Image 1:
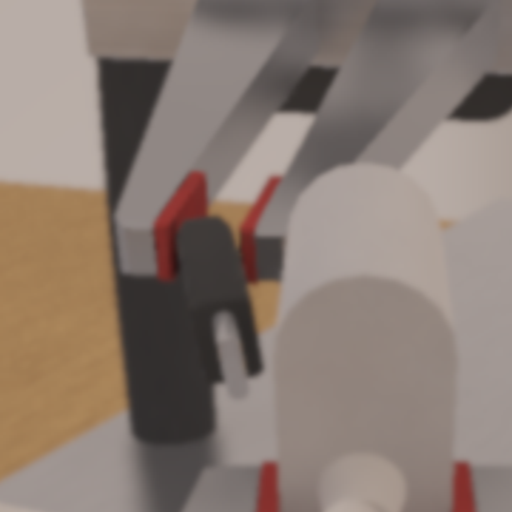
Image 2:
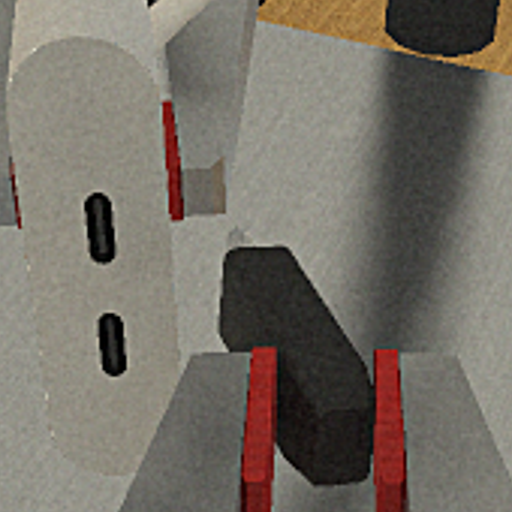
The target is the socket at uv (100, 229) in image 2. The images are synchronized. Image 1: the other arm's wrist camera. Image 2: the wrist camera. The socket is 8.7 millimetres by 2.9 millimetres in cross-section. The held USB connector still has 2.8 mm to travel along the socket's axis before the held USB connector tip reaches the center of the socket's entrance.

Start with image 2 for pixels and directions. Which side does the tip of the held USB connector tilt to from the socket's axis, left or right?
left
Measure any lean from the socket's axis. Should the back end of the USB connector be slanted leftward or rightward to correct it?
It should be slanted leftward.
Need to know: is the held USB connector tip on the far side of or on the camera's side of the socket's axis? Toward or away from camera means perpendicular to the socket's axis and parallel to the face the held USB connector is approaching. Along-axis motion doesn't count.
far side
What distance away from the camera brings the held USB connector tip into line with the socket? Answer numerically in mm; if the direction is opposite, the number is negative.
-3.9
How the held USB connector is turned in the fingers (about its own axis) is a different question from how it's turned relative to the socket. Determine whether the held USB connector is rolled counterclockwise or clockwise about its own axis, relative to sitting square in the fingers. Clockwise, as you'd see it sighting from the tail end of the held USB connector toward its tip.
clockwise
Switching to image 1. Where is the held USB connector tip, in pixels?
(234, 369)
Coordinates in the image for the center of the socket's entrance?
(361, 354)
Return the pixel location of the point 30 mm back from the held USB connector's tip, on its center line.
(211, 266)
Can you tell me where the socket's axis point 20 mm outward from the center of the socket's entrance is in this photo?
(361, 280)
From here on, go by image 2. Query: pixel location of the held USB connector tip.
(235, 260)
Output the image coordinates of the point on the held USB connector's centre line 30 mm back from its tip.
(320, 405)
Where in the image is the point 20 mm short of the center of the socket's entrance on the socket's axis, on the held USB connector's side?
(103, 321)
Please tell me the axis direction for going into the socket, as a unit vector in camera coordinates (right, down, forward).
[-0.15, -0.61, 0.78]
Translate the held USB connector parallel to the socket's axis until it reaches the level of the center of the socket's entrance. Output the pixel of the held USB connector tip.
(233, 248)
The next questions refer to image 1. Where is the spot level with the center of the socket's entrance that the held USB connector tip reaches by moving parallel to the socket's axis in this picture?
(232, 381)
